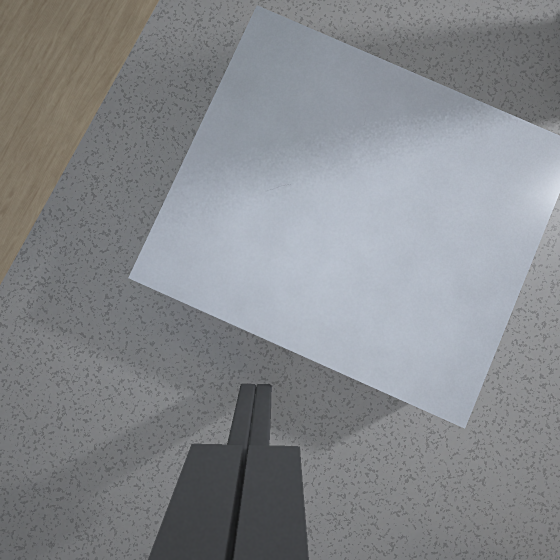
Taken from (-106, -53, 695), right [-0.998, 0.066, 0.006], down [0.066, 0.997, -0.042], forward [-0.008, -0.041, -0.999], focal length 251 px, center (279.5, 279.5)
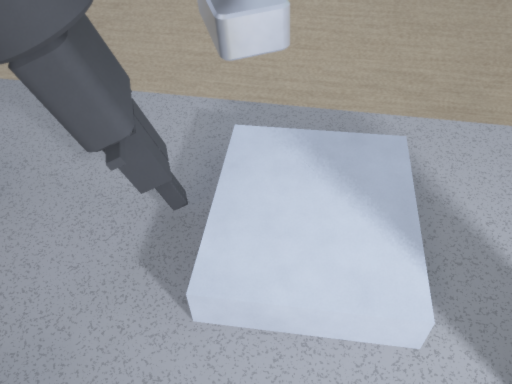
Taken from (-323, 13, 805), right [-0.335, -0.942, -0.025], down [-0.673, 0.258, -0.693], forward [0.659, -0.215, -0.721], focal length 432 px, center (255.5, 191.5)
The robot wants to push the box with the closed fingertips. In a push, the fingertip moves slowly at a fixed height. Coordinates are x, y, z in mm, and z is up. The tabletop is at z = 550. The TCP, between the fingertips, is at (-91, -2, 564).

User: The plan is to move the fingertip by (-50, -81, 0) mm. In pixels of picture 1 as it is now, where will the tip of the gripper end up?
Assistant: (341, 229)

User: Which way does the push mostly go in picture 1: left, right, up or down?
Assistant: up

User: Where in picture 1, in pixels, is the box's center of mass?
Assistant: (347, 220)

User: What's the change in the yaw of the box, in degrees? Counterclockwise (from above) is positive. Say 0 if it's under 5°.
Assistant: 0
